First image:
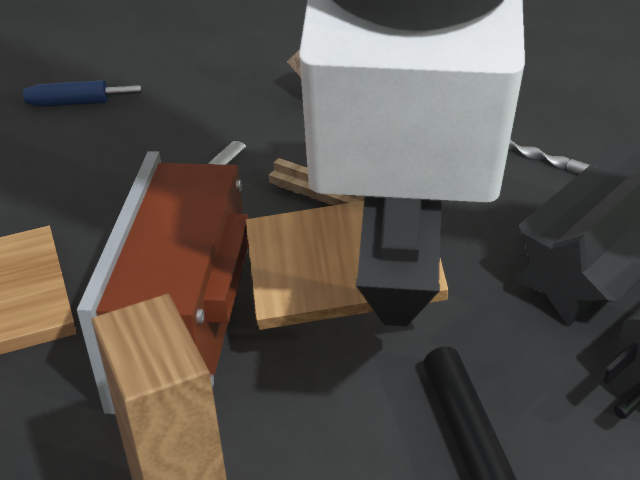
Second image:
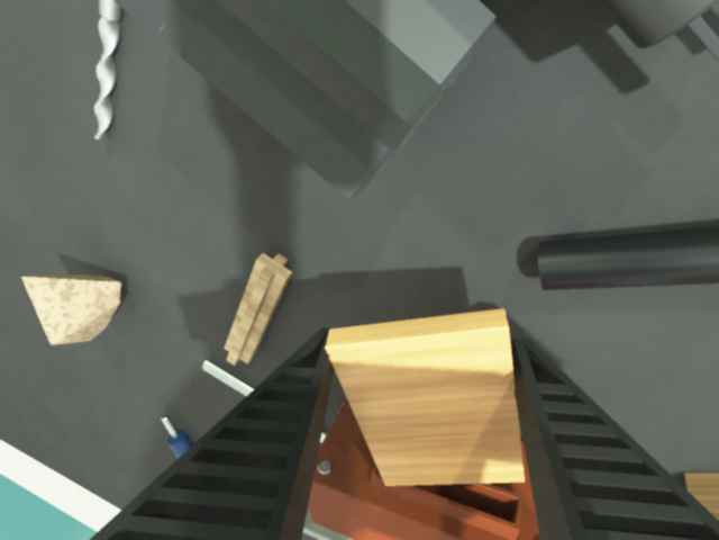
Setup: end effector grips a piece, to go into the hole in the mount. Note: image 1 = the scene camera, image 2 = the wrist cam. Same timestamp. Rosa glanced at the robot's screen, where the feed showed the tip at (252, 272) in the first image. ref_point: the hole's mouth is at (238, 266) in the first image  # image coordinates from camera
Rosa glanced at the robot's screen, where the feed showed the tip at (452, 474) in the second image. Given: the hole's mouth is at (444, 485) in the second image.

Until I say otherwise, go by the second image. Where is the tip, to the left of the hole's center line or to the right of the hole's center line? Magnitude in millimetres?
right, 2 mm
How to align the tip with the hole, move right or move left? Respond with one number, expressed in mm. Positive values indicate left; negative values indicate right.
2
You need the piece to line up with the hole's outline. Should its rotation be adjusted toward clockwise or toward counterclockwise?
It should be adjusted toward clockwise.
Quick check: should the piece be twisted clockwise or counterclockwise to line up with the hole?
clockwise
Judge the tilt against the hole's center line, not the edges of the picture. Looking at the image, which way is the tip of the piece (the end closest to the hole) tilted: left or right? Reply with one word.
right
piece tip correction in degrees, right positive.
-12
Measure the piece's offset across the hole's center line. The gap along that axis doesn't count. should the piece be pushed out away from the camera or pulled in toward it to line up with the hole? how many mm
pulled in toward the camera, 1 mm
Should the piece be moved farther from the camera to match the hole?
No
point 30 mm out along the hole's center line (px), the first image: (328, 269)
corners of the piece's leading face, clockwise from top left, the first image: (245, 219), (248, 229), (259, 329), (256, 320)
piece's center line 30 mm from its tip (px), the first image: (341, 258)
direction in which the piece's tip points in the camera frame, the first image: [-0.99, 0.16, -0.01]
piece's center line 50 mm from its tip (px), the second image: (421, 362)
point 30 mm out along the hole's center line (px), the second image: (452, 424)
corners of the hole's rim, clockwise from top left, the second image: (384, 452), (517, 498), (514, 522), (376, 472)
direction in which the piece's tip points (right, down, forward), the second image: [0.26, 0.79, 0.56]
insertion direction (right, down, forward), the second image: [0.04, 0.81, 0.58]
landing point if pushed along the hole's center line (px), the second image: (450, 482)
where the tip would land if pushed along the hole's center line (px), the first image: (238, 272)
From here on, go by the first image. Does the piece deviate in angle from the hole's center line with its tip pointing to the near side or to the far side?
near side
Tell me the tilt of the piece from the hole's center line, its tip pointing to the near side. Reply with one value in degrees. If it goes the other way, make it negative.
6
